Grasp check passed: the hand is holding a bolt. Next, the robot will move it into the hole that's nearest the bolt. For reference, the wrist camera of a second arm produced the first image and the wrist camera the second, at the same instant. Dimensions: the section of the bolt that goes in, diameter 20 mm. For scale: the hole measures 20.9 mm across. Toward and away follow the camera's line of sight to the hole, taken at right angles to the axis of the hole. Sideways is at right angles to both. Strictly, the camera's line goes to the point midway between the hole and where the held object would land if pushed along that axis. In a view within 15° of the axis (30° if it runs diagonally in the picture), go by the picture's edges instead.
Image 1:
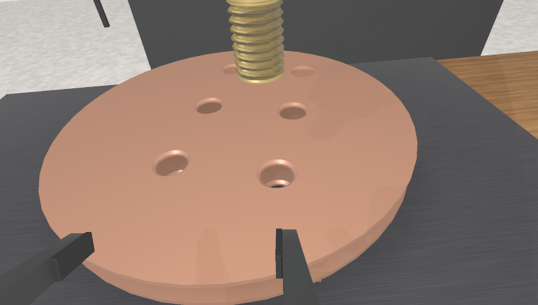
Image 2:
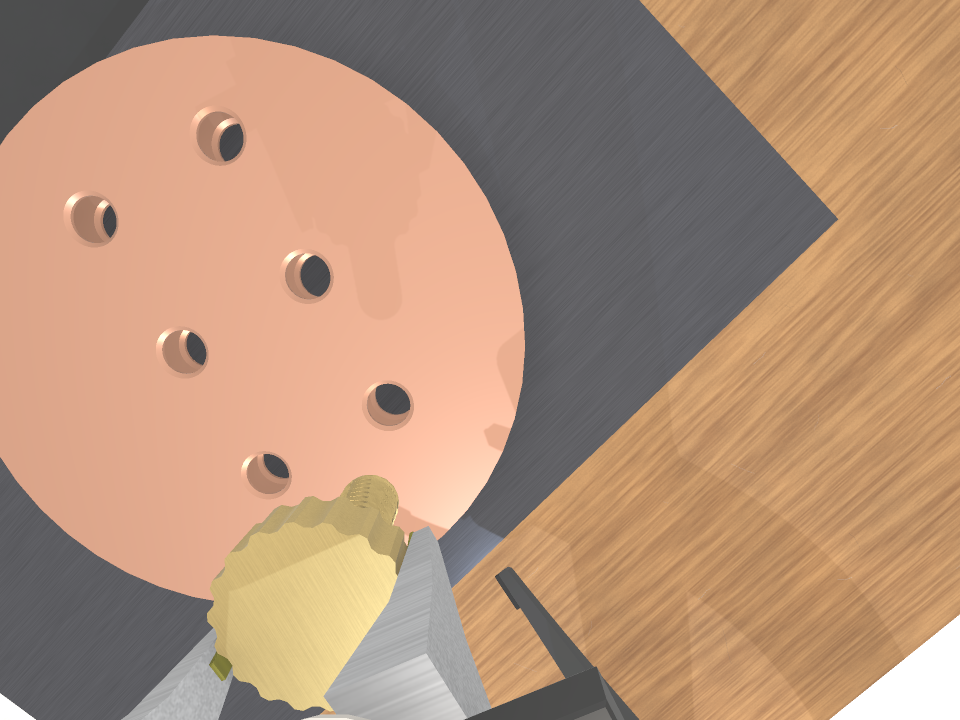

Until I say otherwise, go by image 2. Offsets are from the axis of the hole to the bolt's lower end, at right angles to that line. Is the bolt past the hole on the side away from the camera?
Yes

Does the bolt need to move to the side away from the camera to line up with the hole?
No

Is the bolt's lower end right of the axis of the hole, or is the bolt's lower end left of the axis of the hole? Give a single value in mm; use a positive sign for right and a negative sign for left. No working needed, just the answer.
13.5

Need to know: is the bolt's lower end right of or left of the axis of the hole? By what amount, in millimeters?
13.5 mm right
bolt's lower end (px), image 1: [260, 73]
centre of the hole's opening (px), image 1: [276, 173]
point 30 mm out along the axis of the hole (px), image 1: [274, 133]
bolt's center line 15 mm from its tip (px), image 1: [257, 36]
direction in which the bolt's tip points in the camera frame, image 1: [0.05, 0.77, 0.64]
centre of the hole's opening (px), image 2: [387, 405]
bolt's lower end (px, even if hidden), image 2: [371, 500]
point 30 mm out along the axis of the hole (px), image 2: [374, 424]
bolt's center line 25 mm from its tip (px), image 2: [353, 537]
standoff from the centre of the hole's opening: 72.4 mm
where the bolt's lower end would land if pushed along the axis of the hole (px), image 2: [403, 434]
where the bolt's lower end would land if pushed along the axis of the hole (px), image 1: [270, 192]

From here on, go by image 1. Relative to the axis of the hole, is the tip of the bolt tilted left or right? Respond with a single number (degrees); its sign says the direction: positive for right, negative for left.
0

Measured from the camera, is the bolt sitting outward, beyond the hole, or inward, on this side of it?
Inward

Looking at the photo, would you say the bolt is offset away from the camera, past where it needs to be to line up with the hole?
No
